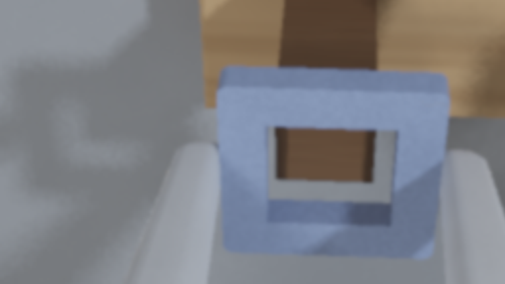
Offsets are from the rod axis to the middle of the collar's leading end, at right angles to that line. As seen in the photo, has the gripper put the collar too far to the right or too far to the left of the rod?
It has put it too far to the right.
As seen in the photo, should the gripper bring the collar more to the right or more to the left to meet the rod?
It should bring it more to the left.
